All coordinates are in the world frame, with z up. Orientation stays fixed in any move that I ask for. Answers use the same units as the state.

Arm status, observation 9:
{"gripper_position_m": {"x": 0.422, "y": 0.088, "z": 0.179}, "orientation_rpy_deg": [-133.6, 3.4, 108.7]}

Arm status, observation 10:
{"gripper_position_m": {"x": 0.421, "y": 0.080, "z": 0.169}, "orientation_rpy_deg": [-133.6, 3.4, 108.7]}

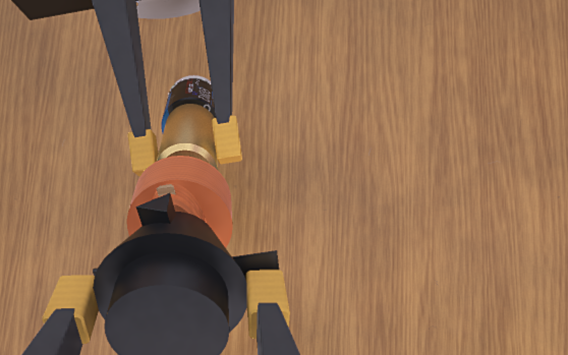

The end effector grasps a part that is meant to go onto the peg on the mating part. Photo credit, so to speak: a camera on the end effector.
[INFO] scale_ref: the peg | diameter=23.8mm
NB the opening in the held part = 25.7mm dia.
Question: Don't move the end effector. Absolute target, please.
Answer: {"x": 0.421, "y": 0.080, "z": 0.169}

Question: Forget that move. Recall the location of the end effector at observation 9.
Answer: {"x": 0.422, "y": 0.088, "z": 0.179}

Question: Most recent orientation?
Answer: [-133.6, 3.4, 108.7]
